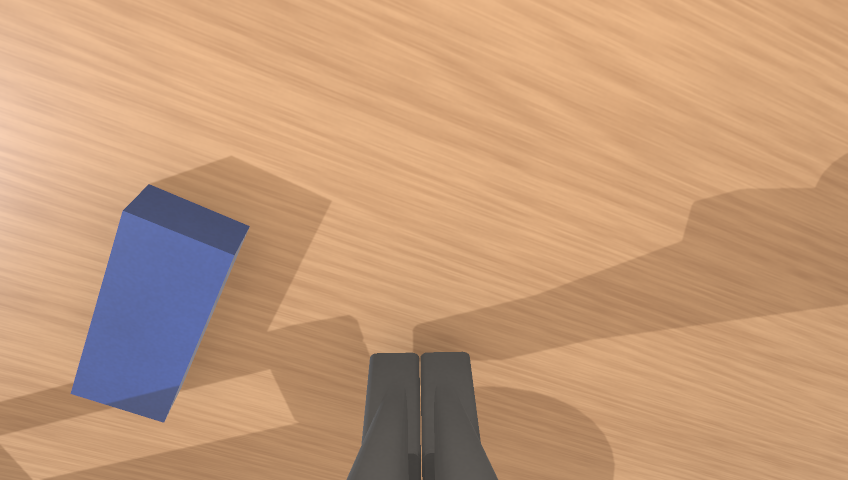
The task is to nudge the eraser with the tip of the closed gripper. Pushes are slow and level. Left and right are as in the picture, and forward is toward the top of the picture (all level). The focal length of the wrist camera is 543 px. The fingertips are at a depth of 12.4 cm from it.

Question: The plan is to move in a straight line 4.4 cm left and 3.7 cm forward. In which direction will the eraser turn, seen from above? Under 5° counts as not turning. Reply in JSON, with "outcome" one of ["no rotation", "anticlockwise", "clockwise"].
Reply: {"outcome": "anticlockwise"}

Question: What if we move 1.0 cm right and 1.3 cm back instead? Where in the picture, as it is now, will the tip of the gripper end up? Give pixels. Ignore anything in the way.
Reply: (460, 408)

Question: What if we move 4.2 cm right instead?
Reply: (602, 367)
